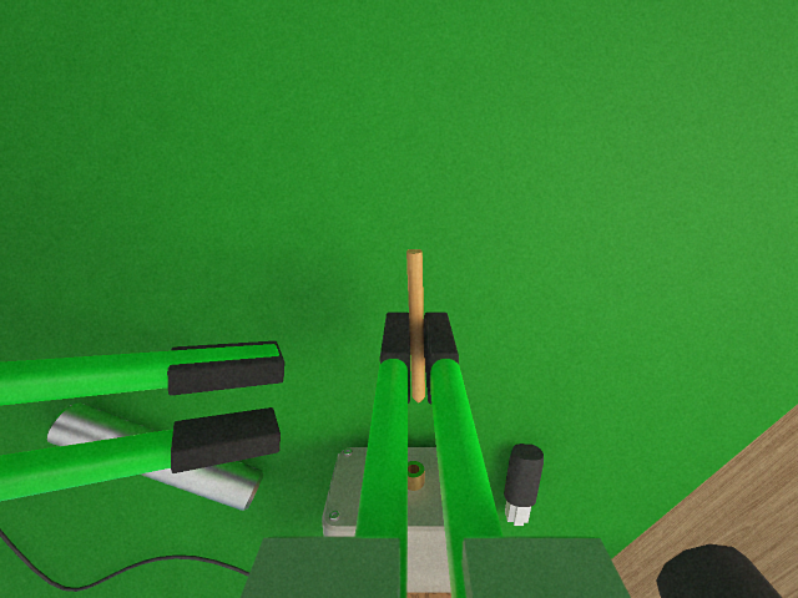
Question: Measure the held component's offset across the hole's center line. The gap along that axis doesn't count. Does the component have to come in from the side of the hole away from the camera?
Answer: No
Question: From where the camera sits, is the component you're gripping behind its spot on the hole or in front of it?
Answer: In front
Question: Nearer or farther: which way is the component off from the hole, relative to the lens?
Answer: Nearer
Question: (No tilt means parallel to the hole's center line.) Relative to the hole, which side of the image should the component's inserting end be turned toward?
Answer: Left
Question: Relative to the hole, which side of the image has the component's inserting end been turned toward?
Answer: Right
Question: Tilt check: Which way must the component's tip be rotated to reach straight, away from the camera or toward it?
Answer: The tip must be rotated 6° toward the camera.
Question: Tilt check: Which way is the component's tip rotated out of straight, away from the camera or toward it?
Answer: The tip is rotated 6° away from the camera.
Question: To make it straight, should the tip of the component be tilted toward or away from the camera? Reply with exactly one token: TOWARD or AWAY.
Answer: TOWARD
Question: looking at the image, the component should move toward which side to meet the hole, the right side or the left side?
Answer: the left side
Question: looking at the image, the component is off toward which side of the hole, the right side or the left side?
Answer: the right side
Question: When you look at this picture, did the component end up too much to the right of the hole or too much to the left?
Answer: right
